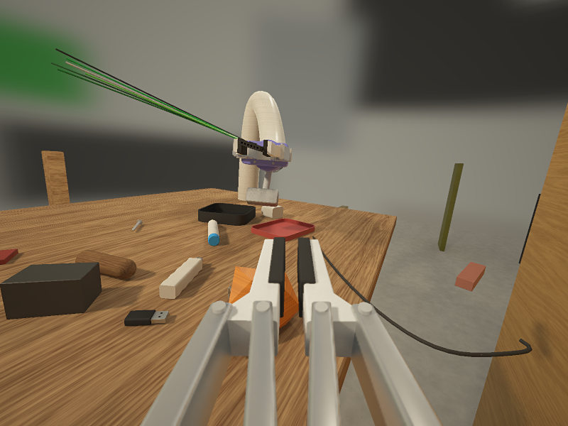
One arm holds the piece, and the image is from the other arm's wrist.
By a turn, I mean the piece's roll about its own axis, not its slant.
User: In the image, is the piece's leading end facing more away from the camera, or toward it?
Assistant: toward
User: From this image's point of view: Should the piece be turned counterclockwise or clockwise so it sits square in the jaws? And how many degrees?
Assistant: counterclockwise, 14 deg
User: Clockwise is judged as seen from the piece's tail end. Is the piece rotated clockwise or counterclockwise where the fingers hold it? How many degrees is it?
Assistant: counterclockwise, 14 deg
